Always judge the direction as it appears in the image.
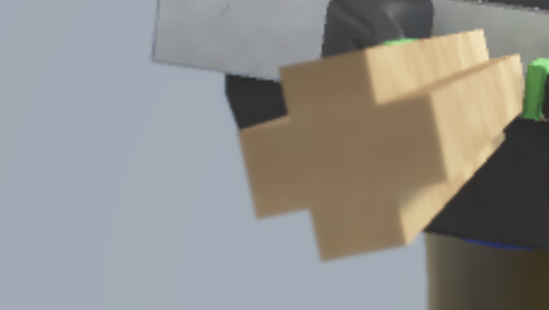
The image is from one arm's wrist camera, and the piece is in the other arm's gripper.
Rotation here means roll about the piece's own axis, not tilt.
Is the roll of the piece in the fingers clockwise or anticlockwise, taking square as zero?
Anticlockwise
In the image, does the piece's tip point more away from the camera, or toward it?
Toward
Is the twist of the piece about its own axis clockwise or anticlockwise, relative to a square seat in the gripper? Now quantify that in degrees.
Anticlockwise, 19.6 degrees
